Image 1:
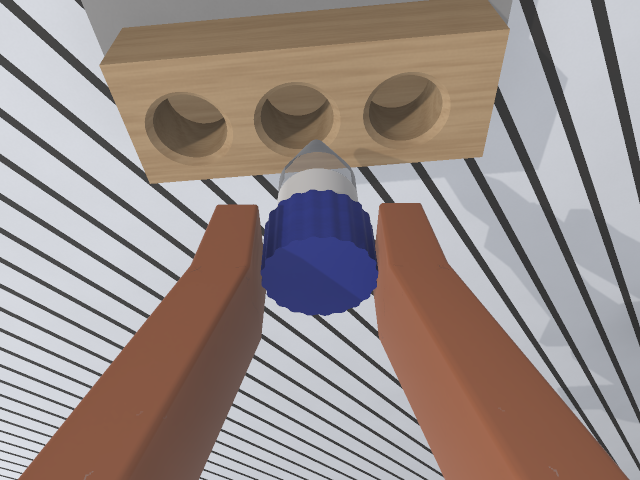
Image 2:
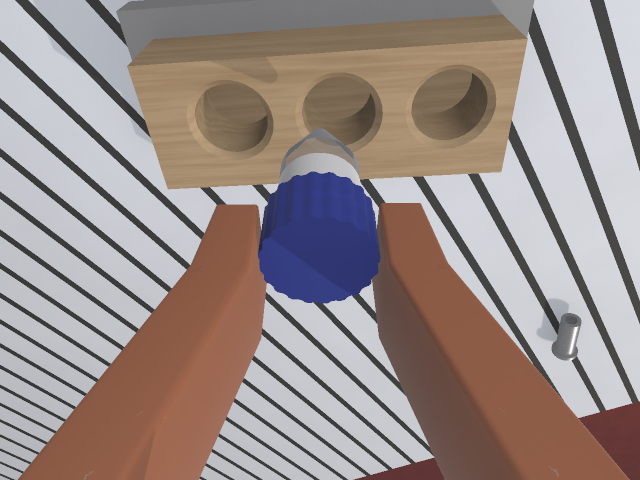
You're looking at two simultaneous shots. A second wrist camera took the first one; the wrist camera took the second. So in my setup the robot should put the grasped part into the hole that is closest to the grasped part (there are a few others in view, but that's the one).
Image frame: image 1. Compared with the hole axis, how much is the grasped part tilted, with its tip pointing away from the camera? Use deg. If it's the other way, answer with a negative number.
+3
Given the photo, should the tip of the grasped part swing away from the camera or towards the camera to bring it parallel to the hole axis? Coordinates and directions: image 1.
towards
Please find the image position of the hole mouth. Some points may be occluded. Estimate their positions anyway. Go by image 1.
(297, 122)
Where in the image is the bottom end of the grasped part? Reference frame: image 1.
(316, 147)
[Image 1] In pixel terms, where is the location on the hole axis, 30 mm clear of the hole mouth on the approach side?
(297, 186)
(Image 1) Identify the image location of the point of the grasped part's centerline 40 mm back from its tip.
(319, 246)
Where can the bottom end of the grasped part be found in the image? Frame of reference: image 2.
(320, 136)
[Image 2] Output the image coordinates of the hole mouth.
(338, 115)
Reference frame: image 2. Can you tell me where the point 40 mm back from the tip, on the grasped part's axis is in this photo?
(319, 231)
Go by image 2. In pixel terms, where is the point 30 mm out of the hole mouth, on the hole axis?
(340, 168)
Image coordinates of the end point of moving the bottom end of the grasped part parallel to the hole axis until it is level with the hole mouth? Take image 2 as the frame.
(320, 115)
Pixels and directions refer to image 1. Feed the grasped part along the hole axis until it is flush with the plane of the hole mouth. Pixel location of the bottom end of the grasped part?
(315, 121)
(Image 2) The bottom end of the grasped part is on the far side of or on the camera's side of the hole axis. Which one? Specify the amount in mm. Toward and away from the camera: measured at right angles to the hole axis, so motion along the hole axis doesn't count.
0.0 mm
